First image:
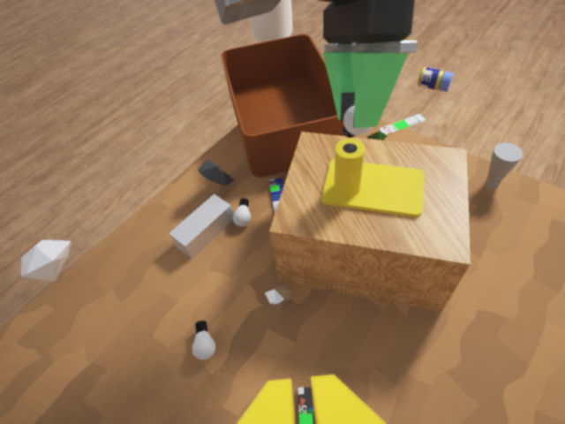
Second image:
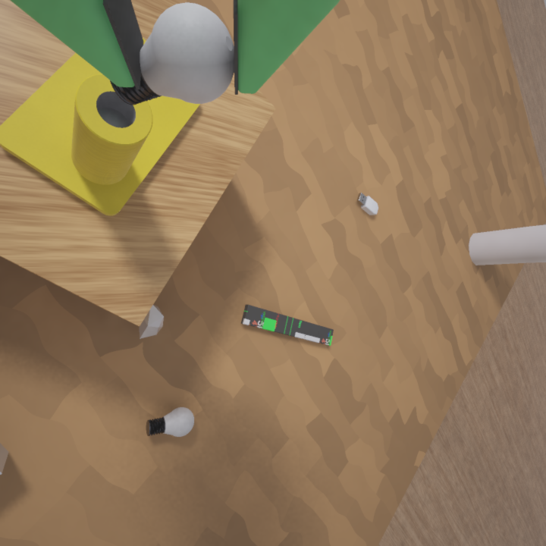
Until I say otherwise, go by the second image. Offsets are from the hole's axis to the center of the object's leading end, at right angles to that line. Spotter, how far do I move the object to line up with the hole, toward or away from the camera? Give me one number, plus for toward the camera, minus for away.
-1.4 mm
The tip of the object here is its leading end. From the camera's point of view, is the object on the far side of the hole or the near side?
The near side
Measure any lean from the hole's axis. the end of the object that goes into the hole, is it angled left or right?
left
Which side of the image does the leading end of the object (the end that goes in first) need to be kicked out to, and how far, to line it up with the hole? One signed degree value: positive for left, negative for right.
-31.0°
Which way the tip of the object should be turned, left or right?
It should be turned to the right.
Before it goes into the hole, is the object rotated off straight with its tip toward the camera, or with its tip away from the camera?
It's rotated with its tip toward the camera.
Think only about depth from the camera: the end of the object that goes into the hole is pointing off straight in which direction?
Toward the camera
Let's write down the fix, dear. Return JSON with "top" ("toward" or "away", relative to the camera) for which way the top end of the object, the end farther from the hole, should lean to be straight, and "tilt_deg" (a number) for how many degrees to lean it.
{"top": "toward", "tilt_deg": 8.6}
